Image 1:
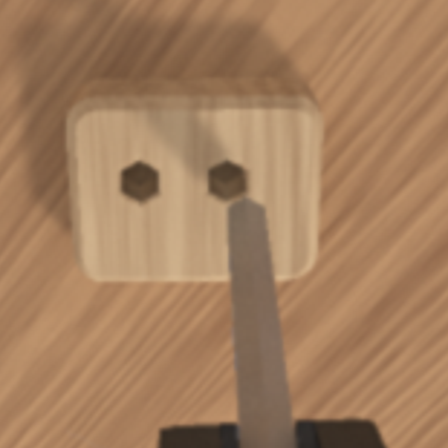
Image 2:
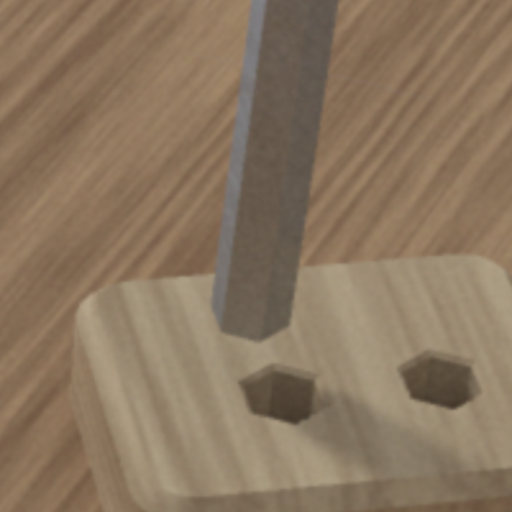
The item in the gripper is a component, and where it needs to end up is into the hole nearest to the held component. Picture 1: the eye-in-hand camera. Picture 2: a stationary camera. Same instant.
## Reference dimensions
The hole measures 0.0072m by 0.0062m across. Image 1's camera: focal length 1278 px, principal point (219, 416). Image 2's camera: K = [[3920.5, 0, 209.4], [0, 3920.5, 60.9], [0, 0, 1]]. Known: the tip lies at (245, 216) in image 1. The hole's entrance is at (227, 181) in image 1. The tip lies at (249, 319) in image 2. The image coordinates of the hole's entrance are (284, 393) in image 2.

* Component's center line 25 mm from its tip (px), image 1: (251, 282)
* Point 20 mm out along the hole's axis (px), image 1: (232, 234)
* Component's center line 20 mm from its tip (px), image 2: (276, 130)
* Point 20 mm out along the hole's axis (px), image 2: (306, 202)
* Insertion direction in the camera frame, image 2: [-0.08, 0.82, 0.57]
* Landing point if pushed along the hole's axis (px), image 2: (244, 369)
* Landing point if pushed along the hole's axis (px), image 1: (243, 202)
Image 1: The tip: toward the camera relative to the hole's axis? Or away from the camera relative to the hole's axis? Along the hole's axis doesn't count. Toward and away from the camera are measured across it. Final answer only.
Away
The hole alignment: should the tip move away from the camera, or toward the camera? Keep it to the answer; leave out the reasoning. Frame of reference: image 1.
Toward
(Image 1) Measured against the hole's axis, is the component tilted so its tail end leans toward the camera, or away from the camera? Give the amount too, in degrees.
2° toward
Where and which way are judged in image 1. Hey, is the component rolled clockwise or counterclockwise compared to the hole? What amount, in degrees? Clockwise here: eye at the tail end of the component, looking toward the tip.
1° counterclockwise
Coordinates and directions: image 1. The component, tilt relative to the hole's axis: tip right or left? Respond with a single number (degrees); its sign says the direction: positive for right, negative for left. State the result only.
1
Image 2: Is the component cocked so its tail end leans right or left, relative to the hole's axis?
Right
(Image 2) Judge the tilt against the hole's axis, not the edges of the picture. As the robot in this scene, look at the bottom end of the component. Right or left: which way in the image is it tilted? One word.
left
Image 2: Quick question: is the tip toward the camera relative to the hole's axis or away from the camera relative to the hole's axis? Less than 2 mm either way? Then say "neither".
Away
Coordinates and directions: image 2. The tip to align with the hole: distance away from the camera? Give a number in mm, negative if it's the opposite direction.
-2.5
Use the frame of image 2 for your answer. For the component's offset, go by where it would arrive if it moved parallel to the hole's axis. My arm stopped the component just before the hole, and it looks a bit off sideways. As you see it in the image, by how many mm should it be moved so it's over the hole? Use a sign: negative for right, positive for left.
-3.6 mm
